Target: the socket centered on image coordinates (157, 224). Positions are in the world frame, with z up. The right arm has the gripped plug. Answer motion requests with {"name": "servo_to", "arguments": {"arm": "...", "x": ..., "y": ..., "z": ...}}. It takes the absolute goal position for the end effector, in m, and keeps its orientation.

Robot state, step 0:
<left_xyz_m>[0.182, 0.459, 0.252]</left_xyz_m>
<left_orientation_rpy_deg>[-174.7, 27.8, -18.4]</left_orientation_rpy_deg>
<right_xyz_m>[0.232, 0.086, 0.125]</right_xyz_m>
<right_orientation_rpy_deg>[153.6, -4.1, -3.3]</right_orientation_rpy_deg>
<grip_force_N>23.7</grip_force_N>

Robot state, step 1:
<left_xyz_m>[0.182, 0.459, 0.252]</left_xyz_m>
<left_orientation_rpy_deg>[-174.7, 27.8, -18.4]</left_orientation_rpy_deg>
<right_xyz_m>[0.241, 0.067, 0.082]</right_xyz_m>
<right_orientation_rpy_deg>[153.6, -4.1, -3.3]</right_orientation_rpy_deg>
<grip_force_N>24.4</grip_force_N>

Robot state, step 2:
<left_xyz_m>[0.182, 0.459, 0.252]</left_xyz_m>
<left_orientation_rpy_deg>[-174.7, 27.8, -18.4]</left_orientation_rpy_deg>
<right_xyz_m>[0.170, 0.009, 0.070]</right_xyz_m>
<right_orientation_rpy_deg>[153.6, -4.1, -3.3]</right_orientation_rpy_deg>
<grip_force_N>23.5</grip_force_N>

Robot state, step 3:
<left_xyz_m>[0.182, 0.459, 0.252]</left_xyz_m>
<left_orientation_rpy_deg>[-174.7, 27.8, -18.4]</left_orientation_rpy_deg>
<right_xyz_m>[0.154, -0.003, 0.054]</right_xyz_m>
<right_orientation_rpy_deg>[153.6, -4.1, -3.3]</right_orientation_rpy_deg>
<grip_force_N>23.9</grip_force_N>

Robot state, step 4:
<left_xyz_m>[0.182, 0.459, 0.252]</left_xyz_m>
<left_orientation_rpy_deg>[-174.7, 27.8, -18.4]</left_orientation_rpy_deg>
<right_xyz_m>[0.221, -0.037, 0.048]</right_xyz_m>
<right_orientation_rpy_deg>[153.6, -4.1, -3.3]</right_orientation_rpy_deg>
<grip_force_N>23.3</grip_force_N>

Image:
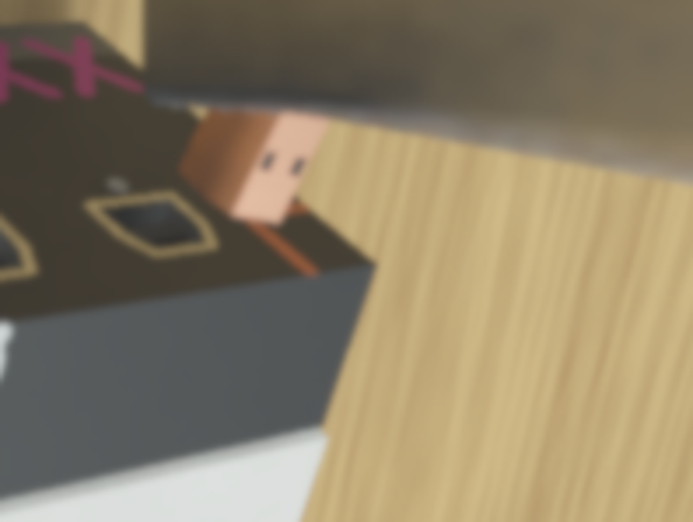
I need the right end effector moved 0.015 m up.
{"name": "servo_to", "arguments": {"arm": "right", "x": 0.221, "y": -0.037, "z": 0.063}}
